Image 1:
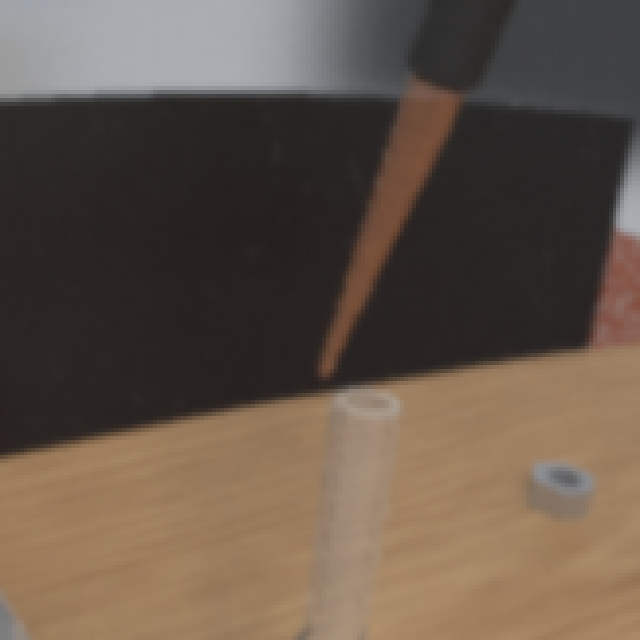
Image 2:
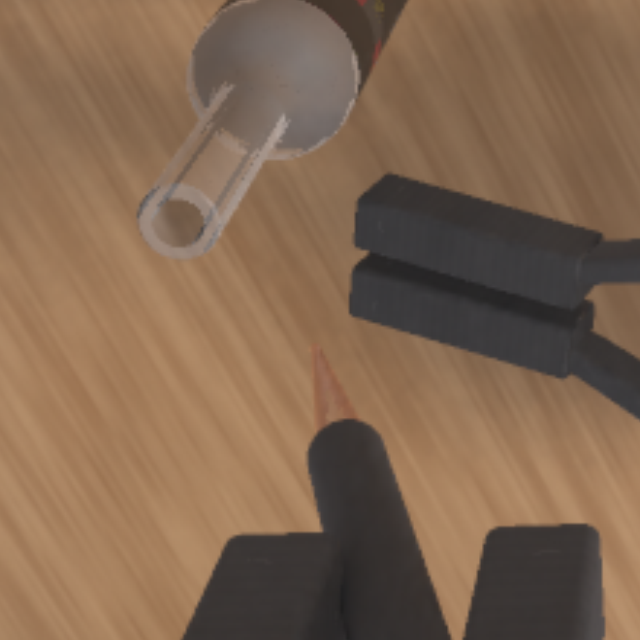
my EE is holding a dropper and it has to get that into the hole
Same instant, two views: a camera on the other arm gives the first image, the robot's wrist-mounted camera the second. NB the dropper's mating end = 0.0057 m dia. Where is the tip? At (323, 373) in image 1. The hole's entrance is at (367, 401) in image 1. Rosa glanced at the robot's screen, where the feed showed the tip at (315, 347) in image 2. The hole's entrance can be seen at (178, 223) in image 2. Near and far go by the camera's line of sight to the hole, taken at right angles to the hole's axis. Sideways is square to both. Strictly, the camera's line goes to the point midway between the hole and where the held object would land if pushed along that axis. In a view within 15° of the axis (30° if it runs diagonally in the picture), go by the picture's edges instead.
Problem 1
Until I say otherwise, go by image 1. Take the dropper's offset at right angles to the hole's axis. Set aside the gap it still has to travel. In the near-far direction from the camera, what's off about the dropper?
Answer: It's too near the camera.
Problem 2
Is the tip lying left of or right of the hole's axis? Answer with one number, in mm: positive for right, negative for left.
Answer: -6
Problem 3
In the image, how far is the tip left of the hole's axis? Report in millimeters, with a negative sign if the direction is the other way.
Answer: +6
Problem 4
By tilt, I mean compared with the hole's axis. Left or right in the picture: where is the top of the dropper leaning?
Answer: Right
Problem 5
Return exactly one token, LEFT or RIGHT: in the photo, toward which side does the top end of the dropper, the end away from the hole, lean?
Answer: RIGHT
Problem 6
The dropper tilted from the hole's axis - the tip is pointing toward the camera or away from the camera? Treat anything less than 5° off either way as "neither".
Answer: away
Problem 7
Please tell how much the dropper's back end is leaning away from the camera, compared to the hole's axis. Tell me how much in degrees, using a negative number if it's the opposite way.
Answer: -13
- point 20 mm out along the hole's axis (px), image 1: (386, 266)
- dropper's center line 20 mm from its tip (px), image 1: (379, 231)
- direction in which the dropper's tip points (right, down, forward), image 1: [-0.28, 0.64, 0.71]
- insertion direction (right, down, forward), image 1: [-0.09, 0.83, 0.55]
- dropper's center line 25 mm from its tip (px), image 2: (333, 412)
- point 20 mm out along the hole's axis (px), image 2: (133, 291)
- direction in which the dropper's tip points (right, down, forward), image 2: [-0.30, -0.14, 0.94]
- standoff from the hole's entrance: 12 mm
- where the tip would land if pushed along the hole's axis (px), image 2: (332, 306)
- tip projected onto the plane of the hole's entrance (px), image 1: (313, 460)
